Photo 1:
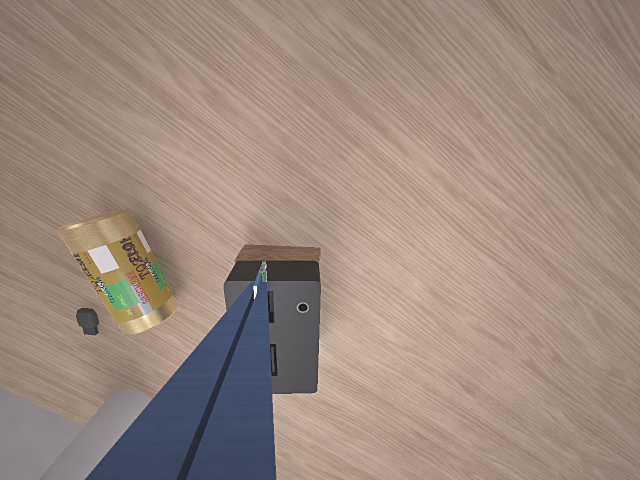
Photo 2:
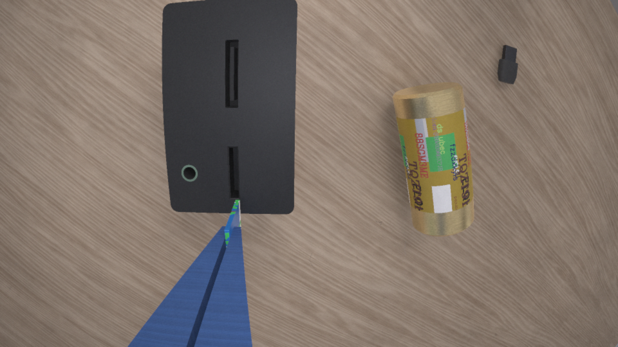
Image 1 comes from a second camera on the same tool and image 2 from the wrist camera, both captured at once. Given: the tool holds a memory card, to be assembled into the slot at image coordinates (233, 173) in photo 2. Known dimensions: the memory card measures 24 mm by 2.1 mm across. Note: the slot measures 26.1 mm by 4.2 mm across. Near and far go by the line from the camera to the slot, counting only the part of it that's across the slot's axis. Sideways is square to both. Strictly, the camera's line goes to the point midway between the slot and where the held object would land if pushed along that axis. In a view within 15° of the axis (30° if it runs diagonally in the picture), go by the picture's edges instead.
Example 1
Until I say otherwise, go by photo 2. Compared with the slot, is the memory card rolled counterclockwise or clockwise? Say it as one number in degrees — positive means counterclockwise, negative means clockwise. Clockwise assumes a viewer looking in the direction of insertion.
-1
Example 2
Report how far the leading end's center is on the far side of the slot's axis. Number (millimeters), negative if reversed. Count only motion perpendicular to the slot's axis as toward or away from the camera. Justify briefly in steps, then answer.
Photo 2: leading end at [238, 220], slot at [233, 173]
Photo 1: leading end at [265, 277], slot at [269, 307]
Let g be the gap along the axis, d the offset away from photo 2's camera, and s the offset to the right in photo 2
s ≈ 12.3 mm
In photo 2 it looks 19.7 mm out along the axis: 0.33 g + 0.94 d - 0.1 s = 19.7
In photo 1 it looks -18.1 mm out along the axis: 0.6 g - 0.78 d - 0.18 s = -18.1
Solving: g = 1.7 mm, d = 21.7 mm
Final answer: 21.7
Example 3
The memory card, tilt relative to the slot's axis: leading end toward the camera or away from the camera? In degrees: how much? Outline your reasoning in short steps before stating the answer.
If it were straight, the memory card would be seen about 26° from end-on
It's seen about 29° from end-on
Its back end leans 29 - 26 = 3° away from the camera, so its leading end points toward the camera
Final answer: toward, 3°
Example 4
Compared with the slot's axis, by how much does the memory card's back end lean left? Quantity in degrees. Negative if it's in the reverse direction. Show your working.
Leading end at [238, 220]
10 mm back along its center line: [236, 230]
If it were straight, that would be at [235, 229]
The difference has a component of 0.4 px right
At about 2.04 px/mm, that's 0.4 / 2.04 = 0.2 mm
Its back end leans asin(0.2 / 10) = 1° that way, so its leading end points left
Final answer: -1
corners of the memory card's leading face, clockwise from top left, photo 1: [262, 261], [266, 261], [267, 293], [264, 293]
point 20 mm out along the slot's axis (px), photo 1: [265, 327]
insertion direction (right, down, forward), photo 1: [-0.05, -0.37, 0.93]
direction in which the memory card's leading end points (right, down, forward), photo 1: [-0.05, -0.33, 0.94]
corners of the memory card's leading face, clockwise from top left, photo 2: [235, 199], [239, 199], [242, 241], [238, 240]
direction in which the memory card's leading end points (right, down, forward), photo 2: [-0.05, -0.33, 0.94]
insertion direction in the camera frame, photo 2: [-0.05, -0.28, 0.96]
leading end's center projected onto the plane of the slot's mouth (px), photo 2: [239, 219]
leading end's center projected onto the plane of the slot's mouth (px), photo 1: [265, 276]
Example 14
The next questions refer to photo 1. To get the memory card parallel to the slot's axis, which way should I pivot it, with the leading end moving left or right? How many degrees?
left, 1°
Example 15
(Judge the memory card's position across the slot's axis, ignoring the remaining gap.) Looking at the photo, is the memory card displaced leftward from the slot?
Yes
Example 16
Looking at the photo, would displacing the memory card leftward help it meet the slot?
No
